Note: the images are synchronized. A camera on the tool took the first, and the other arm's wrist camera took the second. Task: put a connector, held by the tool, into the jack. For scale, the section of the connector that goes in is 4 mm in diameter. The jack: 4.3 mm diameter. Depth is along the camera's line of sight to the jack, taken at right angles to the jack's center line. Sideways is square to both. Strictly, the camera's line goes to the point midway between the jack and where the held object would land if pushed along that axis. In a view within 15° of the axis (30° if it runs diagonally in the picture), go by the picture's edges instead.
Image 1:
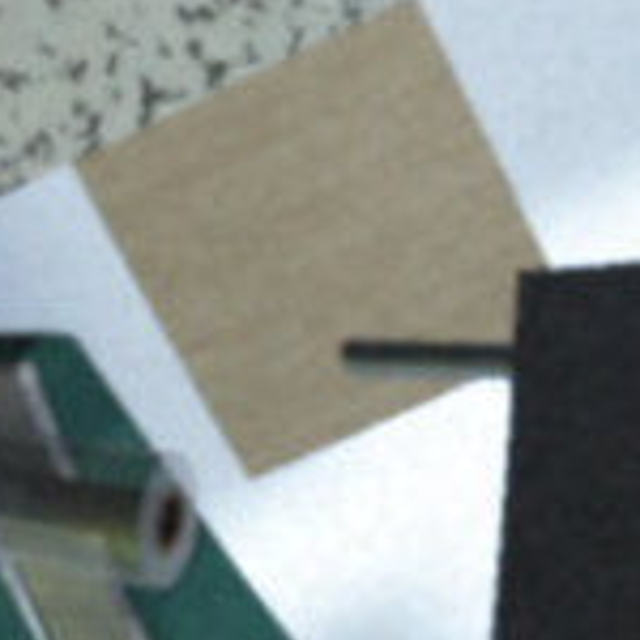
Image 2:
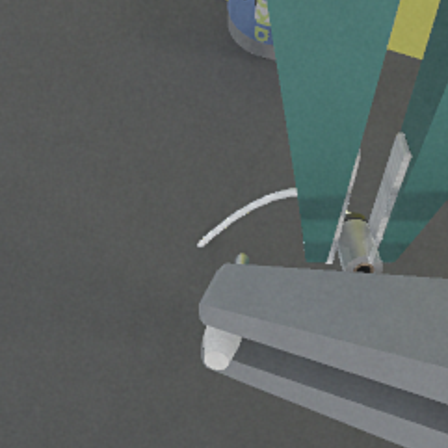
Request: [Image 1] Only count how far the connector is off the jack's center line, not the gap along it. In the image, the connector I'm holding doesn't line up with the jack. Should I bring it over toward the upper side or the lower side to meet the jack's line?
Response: lower
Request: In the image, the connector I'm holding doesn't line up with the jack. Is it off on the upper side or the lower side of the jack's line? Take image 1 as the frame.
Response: upper
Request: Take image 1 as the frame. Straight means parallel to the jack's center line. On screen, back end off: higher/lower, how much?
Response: Higher, 4°
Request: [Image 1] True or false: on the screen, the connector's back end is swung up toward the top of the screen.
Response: True
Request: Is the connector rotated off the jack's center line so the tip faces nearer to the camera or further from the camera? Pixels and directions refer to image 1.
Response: Nearer
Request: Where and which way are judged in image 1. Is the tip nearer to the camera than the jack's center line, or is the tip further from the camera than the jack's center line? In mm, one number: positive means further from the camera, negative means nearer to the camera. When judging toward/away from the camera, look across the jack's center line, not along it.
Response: 31.2
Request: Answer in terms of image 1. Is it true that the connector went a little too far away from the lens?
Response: Yes
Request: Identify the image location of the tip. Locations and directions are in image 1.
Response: [341, 357]
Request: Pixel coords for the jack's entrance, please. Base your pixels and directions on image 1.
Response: [169, 521]
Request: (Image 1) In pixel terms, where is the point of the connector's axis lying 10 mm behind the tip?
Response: [440, 360]
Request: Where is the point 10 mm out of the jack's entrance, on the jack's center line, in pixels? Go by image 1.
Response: [288, 539]
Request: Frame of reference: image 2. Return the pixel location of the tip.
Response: [242, 259]
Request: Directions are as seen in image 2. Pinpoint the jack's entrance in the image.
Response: [363, 271]
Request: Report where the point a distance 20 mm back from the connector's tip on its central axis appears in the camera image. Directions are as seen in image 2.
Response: [231, 303]
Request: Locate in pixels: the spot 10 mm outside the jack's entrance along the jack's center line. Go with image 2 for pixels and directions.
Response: [370, 293]
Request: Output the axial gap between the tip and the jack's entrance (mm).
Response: 2.4
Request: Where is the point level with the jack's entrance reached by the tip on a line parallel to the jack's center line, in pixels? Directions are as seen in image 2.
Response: [242, 253]
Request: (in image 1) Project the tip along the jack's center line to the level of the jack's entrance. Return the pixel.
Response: [318, 354]
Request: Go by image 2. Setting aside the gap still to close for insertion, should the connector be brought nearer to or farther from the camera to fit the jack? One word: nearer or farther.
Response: farther
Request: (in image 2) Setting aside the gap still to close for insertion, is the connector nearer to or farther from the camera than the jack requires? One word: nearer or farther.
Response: nearer
